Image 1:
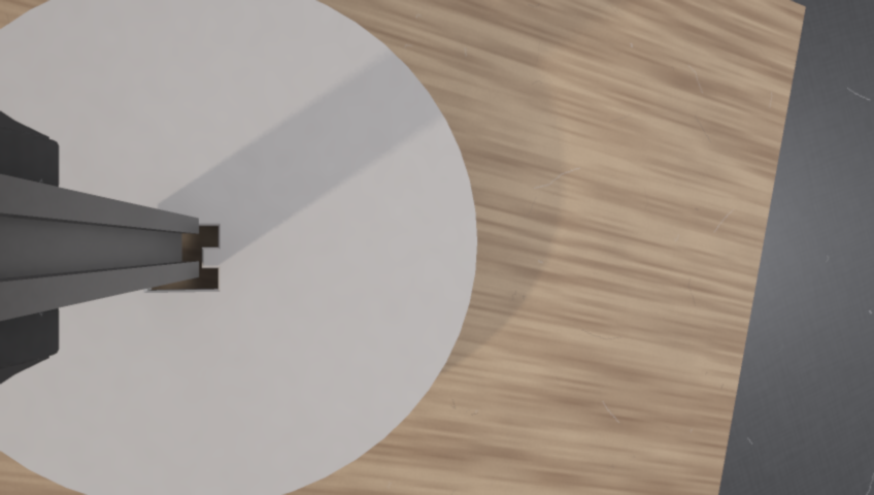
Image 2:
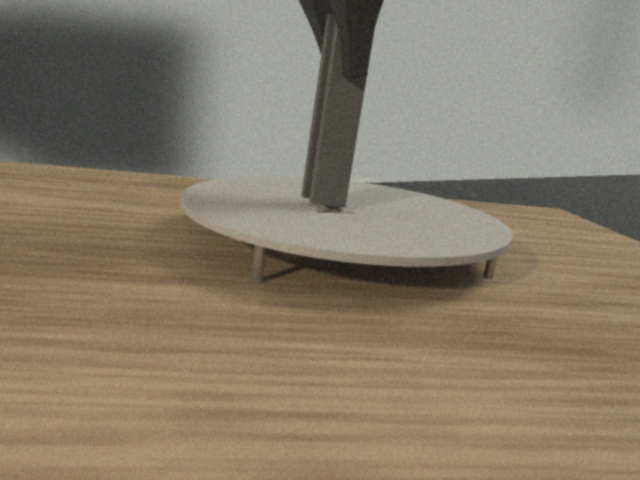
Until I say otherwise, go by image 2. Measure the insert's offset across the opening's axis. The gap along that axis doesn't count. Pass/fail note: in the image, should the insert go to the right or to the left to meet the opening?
To the right
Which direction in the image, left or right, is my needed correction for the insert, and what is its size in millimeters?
Right, 4.7 mm
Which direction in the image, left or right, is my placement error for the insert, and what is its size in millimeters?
Left, 4.7 mm
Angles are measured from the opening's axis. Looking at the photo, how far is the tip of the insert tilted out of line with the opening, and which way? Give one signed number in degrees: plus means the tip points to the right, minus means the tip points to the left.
-2°
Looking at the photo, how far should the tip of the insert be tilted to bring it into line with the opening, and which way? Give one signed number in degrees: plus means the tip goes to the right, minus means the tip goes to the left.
2°
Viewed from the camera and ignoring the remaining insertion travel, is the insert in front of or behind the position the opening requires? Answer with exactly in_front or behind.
behind
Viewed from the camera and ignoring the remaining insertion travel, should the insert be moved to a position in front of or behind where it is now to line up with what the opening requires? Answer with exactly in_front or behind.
in_front
